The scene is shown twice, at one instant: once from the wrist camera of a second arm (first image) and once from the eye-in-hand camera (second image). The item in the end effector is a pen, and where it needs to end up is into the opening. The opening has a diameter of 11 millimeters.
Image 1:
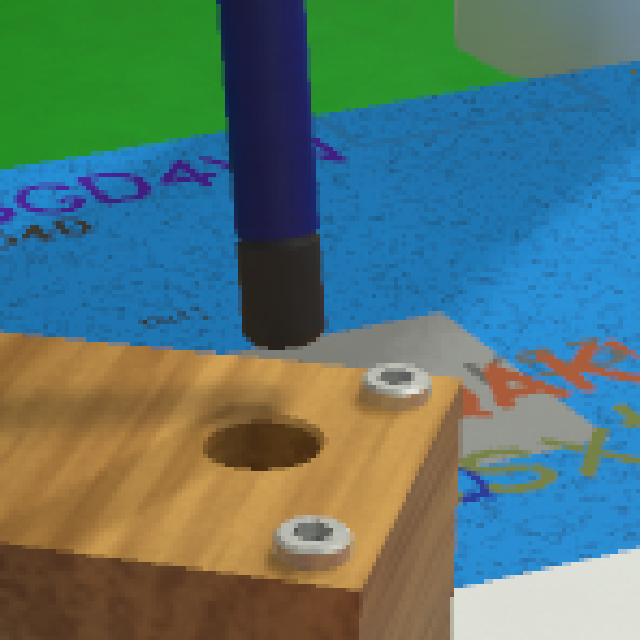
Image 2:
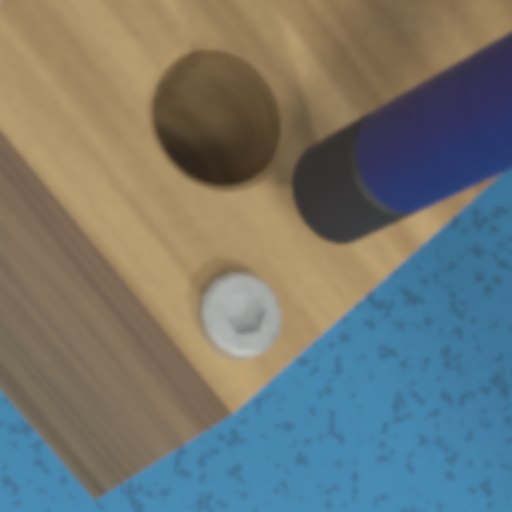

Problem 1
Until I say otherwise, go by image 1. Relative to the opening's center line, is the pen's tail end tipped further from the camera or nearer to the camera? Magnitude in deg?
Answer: 8 degrees further
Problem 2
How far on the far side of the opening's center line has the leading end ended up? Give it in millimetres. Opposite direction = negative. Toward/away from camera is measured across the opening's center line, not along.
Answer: +10.2
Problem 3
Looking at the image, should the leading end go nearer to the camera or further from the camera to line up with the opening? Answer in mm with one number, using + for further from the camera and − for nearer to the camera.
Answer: -10.2
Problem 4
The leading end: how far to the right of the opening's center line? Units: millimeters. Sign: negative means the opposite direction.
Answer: +2.2
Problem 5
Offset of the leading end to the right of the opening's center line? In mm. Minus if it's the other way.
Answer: +2.2
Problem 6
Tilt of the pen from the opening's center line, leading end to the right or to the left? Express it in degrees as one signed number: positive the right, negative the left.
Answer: +4
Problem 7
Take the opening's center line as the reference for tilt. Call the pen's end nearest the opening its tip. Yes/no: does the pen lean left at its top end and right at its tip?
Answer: yes
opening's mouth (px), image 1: (260, 441)
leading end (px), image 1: (284, 340)
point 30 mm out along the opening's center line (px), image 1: (262, 138)
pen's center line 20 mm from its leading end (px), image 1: (270, 136)
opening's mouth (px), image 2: (219, 115)
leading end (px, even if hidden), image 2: (329, 195)
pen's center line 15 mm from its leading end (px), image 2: (431, 143)
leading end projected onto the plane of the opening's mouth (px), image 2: (304, 216)
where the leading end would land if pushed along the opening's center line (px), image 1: (284, 395)
